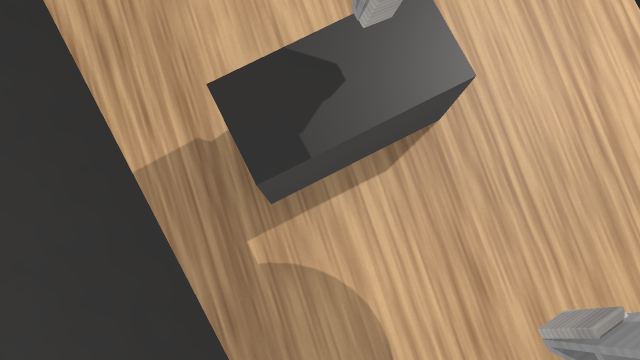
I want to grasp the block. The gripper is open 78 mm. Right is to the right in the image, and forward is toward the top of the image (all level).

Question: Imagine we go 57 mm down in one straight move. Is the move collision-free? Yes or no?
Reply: No
